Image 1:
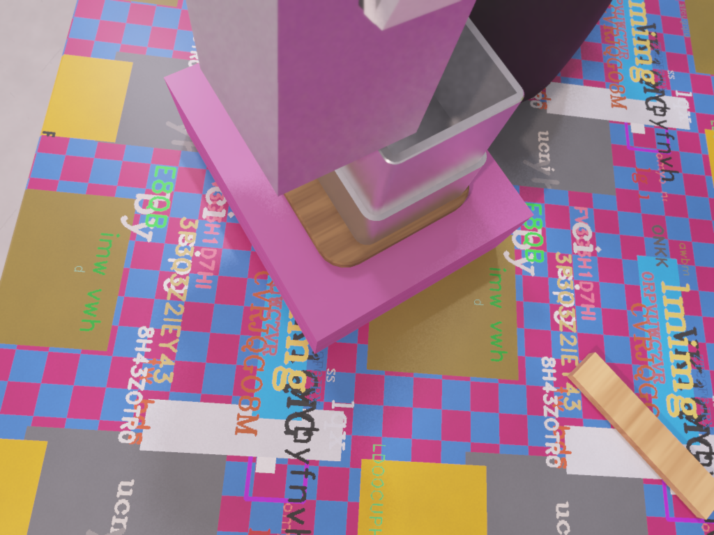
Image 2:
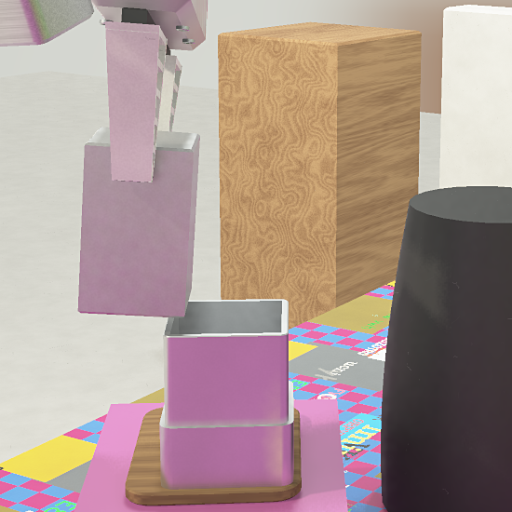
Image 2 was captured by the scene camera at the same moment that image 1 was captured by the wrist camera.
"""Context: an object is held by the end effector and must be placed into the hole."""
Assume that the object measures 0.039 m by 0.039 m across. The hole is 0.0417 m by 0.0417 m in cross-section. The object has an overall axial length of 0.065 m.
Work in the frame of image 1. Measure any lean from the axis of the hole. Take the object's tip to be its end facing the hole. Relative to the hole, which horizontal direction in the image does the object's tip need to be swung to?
Right
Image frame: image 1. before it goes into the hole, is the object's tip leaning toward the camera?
yes
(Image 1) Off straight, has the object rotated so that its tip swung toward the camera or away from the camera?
Toward the camera
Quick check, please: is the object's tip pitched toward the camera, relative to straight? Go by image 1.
Yes
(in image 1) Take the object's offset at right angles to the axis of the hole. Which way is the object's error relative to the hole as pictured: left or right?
Left
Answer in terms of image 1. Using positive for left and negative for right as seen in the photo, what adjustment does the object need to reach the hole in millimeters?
-25.7 mm
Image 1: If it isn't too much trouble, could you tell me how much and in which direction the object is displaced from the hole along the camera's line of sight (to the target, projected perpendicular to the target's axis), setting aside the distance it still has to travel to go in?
23.6 mm toward the camera
